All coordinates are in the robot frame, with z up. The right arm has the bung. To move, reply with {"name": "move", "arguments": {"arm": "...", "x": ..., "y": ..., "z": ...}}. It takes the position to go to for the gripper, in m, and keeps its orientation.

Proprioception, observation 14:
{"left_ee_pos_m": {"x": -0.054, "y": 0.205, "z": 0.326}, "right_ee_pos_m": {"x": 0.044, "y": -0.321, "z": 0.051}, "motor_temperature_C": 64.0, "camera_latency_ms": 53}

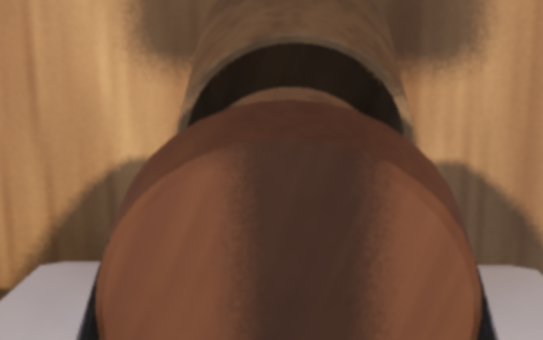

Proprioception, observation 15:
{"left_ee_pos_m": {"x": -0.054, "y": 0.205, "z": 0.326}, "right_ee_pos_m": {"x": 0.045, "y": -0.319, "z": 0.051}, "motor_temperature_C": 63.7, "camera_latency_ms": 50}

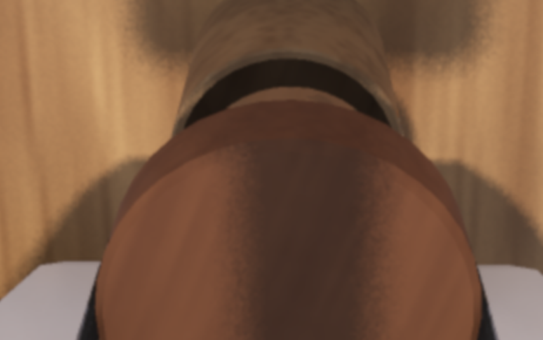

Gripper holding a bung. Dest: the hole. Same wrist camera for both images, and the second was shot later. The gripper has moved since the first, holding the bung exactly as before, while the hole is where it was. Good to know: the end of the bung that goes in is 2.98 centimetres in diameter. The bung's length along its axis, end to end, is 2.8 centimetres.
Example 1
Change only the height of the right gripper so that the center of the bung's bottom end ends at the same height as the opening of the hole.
{"name": "move", "arguments": {"arm": "right", "x": 0.045, "y": -0.319, "z": 0.048}}

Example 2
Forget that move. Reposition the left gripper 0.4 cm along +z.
{"name": "move", "arguments": {"arm": "left", "x": -0.054, "y": 0.205, "z": 0.330}}

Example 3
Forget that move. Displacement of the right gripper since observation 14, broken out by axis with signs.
{"x": 0.001, "y": 0.002, "z": 0.000}
